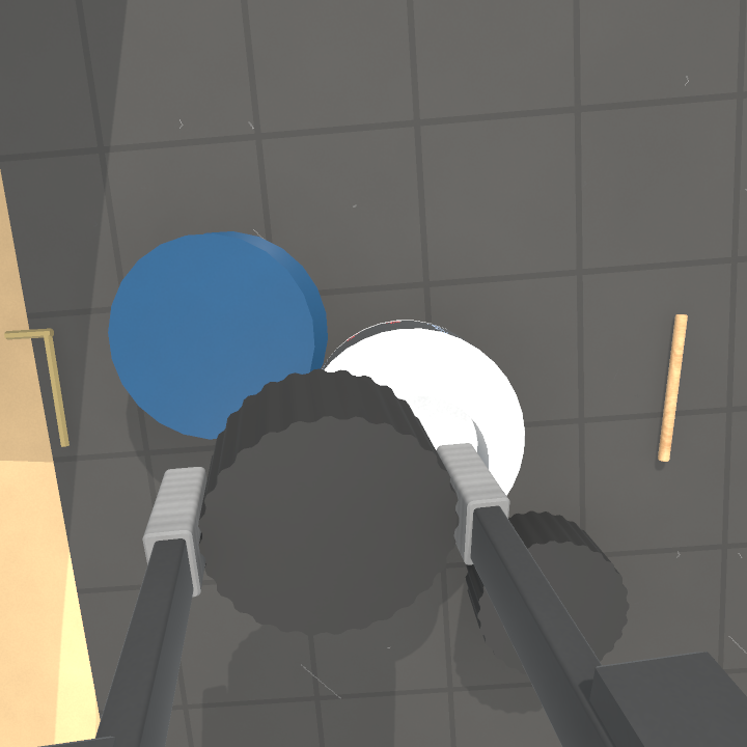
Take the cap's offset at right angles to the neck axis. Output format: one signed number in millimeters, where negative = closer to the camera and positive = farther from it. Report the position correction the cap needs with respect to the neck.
5.6
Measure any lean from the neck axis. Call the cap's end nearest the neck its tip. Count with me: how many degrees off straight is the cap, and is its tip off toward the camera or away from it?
12 degrees, toward the camera.
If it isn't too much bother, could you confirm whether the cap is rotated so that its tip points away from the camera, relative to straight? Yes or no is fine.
No
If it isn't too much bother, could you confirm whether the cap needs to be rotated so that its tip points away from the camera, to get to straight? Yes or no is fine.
Yes
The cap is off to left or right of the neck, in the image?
Left
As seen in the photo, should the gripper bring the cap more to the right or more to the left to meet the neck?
It should bring it more to the right.
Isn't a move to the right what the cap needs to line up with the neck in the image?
Yes
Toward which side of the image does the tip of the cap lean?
Left
